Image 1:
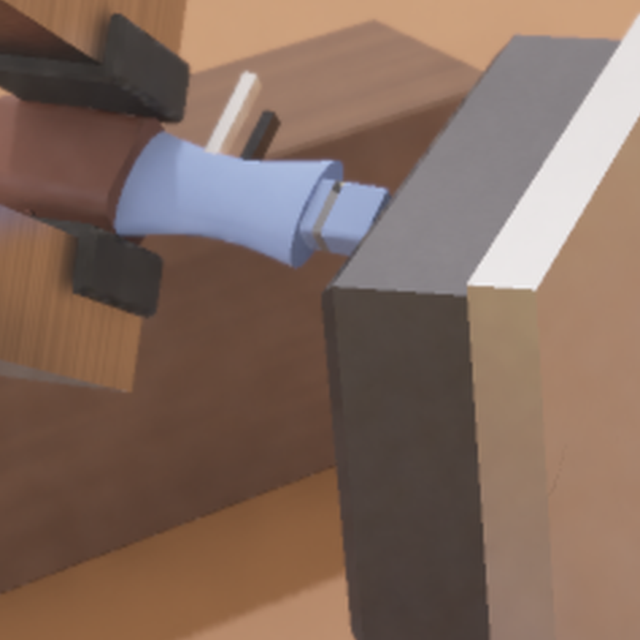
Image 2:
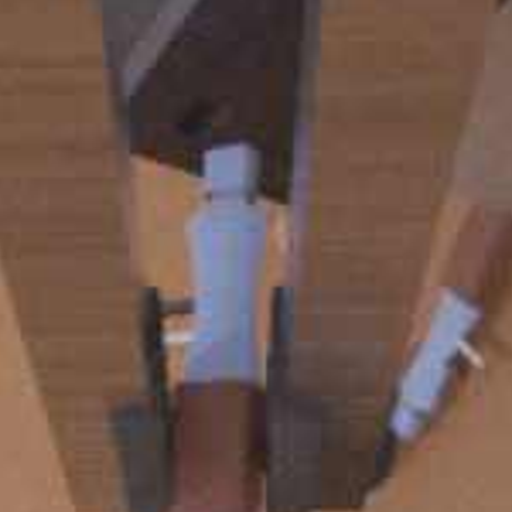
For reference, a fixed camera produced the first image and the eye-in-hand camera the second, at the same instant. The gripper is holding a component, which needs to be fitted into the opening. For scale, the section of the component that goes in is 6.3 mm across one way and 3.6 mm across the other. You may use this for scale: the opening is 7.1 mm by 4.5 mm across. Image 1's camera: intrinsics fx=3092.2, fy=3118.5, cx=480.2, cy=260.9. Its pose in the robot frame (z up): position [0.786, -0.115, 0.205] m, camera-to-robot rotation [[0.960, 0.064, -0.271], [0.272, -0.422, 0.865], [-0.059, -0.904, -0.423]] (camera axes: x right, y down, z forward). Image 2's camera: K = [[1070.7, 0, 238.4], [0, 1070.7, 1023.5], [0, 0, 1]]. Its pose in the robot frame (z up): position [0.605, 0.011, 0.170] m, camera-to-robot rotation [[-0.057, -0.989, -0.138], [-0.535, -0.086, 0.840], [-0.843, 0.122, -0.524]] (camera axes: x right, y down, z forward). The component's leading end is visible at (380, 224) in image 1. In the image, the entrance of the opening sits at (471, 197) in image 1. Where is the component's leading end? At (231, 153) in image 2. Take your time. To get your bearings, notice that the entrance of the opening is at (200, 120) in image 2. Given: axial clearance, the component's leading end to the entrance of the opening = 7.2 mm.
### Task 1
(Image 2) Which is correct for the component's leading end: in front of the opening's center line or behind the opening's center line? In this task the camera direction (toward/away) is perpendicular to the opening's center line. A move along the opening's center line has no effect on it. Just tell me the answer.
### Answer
In front
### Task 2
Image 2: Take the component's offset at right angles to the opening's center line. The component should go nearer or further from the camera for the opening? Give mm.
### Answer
Further, 5 mm.
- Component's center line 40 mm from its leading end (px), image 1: (32, 164)
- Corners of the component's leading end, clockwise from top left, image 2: (203, 150), (247, 143), (259, 156), (216, 163)
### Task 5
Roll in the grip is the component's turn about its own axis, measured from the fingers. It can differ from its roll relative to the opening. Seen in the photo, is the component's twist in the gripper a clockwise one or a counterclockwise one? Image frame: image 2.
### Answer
It's a counterclockwise twist.
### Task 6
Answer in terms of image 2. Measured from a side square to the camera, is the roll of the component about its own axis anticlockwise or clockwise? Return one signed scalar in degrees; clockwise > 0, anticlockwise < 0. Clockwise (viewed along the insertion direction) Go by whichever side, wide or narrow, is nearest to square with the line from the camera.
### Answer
-28.1
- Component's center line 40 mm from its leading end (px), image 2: (216, 495)
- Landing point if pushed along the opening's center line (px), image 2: (228, 91)
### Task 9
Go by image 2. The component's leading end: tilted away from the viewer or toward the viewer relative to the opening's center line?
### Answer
Toward
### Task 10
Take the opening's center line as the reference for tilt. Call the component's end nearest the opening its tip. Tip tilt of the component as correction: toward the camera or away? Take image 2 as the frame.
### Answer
As correction, the tip should be tilted 9.5° away from the camera.
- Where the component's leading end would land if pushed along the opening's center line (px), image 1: (454, 229)
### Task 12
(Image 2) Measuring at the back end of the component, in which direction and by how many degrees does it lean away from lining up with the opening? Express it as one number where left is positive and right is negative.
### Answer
+6.6°
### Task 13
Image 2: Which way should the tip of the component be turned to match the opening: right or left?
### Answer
Left
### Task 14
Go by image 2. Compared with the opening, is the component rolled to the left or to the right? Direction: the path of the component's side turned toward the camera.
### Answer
Right
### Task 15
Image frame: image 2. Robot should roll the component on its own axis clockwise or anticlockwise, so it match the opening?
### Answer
anticlockwise
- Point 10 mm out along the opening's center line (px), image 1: (372, 191)
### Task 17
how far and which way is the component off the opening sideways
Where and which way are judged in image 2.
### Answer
4 mm right
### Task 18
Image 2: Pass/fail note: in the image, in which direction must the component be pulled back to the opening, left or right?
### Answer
Left
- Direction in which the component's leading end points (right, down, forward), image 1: [0.89, 0.15, -0.44]
